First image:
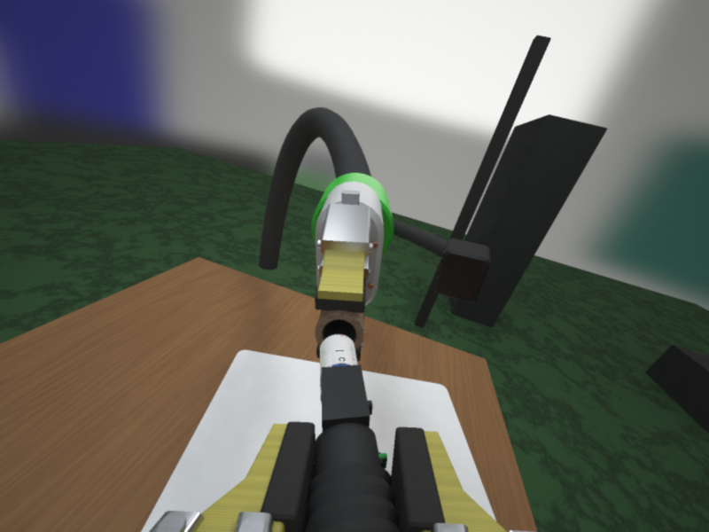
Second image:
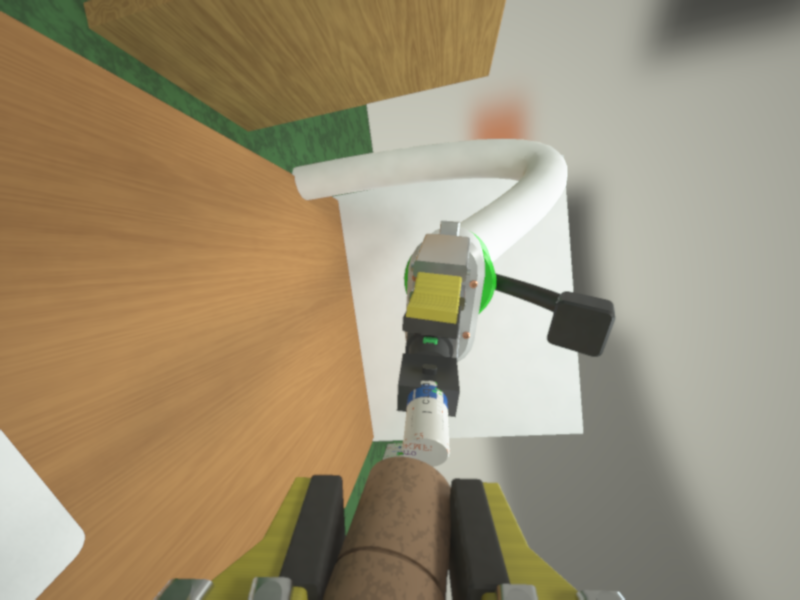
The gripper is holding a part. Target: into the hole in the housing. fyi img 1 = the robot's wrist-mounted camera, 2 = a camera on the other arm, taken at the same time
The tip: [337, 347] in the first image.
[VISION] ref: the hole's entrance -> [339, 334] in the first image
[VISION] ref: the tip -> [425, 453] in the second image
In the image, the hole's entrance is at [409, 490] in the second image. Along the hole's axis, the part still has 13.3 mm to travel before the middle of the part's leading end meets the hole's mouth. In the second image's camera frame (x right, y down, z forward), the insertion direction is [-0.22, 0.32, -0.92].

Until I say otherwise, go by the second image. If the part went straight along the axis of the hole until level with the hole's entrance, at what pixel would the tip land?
[418, 492]
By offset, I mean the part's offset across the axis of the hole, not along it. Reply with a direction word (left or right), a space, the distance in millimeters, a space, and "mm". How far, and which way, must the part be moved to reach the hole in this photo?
left 2.6 mm
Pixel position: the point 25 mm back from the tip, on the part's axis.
[427, 393]
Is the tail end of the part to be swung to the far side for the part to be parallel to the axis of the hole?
yes
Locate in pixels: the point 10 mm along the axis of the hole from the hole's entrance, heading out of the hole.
[415, 460]
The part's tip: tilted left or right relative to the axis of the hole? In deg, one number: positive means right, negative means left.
8
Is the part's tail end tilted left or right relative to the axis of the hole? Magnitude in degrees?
8° left
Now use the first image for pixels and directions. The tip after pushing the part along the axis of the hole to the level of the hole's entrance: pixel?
[339, 330]
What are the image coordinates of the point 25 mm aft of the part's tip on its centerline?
[341, 399]
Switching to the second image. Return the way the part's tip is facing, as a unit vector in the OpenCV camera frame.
[-0.10, 0.48, -0.87]
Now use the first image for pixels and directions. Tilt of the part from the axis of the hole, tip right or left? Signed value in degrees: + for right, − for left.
-10
